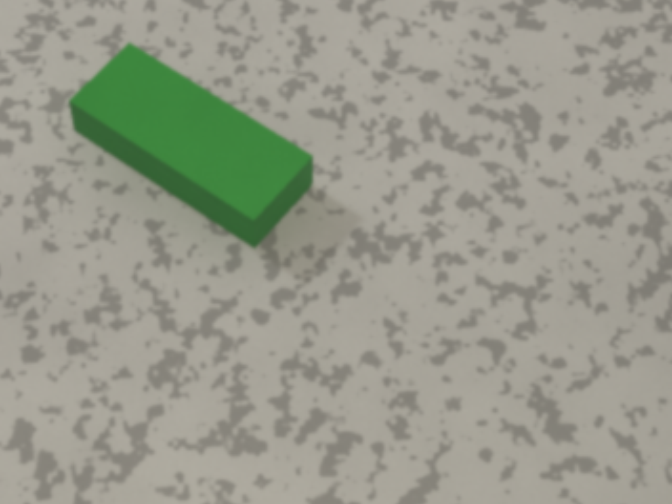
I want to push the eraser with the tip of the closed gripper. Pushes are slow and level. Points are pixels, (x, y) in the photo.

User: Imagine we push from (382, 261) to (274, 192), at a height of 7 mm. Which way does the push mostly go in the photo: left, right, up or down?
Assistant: left

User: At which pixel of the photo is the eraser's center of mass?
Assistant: (190, 142)

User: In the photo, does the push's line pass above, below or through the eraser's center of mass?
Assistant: Through it

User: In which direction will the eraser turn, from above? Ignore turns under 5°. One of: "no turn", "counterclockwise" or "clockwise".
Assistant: no turn
